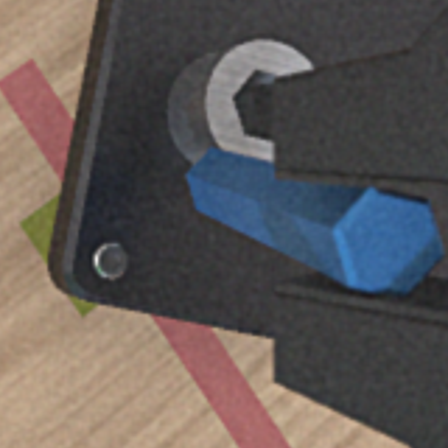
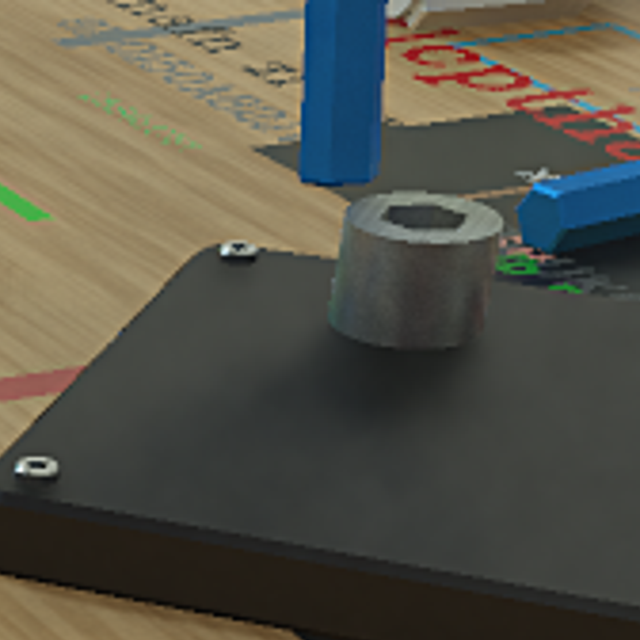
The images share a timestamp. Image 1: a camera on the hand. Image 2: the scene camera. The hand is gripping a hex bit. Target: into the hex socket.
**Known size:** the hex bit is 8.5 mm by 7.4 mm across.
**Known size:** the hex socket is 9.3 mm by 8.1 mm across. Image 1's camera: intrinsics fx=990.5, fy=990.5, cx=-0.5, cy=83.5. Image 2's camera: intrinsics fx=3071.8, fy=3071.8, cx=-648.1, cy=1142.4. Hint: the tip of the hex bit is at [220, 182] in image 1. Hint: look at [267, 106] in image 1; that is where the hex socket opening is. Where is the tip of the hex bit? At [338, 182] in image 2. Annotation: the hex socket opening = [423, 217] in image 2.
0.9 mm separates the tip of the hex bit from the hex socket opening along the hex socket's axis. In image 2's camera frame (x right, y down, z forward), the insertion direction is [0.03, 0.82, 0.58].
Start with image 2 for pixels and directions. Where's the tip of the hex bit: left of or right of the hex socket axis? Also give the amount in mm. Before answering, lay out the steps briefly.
Tip at [338, 182], hex socket at [423, 217]
Gap along the axis ≈ 0.9 mm
Pushed straight in, it lands at [337, 190]
Its miss has a component of 89.8 px left
Scale that way ≈ 9.92 px/mm
Offset = 89.8 / 9.92 = 9.1 mm
Answer: left, 9.1 mm

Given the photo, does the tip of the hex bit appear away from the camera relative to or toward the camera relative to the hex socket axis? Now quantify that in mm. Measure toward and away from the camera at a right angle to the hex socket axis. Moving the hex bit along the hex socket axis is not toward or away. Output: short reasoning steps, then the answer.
Image 2: tip at [338, 182], hex socket at [423, 217]
Image 1: tip at [220, 182], hex socket at [267, 106]
Let g be the gap along the axis, d the offset away from image 2's camera, and s the offset to the right in image 2
s ≈ -9.1 mm
In image 2 it looks 2.9 mm out along the axis: 0.95 g + 0.31 d = 2.9
In image 1 it looks -6.7 mm out along the axis: 0.49 g - 0.85 d + 0.17 s = -6.7
Solving: g = 0.9 mm, d = 6.6 mm
Answer: away, 6.6 mm

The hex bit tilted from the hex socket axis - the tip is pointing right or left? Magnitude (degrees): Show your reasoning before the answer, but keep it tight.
Tip at [338, 182]
10 mm back along its center line: [343, 83]
If it were straight, that would be at [353, 86]
The difference has a component of 11.4 px left
At about 9.93 px/mm, that's 11.4 / 9.93 = 1.1 mm
Its back end leans asin(1.1 / 10) = 6° that way, so its tip points right
Answer: right, 6°

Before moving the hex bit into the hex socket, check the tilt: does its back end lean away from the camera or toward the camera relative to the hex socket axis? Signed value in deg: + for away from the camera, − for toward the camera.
11
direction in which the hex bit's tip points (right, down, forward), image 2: [0.08, 0.92, 0.39]
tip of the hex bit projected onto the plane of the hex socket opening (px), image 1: [216, 182]

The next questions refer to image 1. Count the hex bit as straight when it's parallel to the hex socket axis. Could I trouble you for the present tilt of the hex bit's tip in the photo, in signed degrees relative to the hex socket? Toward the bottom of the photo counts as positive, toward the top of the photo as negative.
-5°

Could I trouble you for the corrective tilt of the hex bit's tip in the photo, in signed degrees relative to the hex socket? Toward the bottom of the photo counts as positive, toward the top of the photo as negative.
+5°
